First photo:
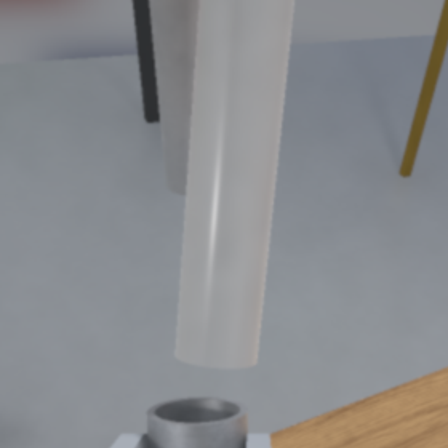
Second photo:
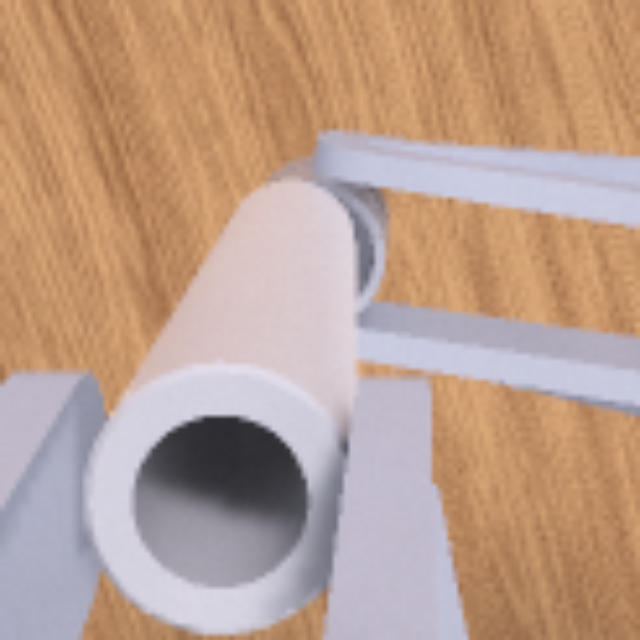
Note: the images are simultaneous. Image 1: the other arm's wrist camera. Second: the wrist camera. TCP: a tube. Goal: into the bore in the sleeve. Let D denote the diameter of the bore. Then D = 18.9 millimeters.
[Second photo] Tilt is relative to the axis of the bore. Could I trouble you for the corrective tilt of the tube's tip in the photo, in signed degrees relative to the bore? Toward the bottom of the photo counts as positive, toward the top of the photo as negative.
-5.5°

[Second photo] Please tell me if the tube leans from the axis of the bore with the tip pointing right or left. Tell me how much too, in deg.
2.9° left

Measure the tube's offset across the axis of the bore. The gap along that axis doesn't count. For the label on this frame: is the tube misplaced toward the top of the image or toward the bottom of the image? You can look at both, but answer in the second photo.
Top

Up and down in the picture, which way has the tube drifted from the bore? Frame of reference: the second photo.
Up
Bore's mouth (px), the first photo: [197, 409]
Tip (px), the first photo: [216, 358]
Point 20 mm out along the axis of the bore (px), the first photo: [195, 320]
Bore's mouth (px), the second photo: [310, 255]
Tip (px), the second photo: [290, 244]
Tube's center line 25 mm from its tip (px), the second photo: [283, 271]
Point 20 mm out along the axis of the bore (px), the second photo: [299, 290]
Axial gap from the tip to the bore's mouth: 11.1 mm
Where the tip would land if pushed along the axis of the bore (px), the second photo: [297, 226]
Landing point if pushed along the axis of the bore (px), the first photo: [217, 406]

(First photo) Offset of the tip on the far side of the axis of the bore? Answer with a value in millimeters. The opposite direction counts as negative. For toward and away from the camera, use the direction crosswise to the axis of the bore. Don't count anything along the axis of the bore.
2.2

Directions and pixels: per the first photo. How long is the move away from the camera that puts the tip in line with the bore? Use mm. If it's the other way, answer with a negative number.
-2.2

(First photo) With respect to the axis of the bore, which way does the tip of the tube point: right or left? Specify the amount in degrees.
5.6° left

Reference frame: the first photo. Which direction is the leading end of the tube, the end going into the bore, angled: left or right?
left
